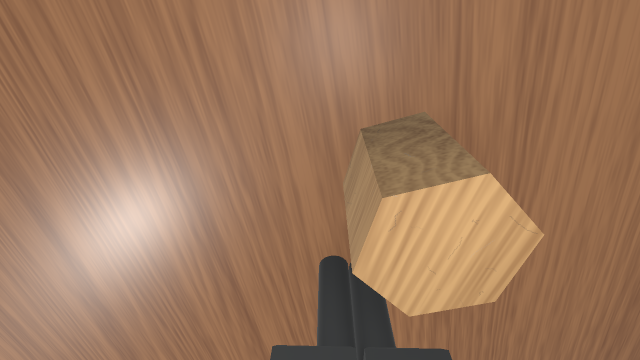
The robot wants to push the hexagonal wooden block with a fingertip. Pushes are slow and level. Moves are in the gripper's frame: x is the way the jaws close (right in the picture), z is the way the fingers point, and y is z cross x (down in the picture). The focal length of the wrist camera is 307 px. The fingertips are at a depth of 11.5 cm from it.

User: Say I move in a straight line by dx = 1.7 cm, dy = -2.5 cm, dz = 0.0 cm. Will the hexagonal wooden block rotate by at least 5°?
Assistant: Yes.
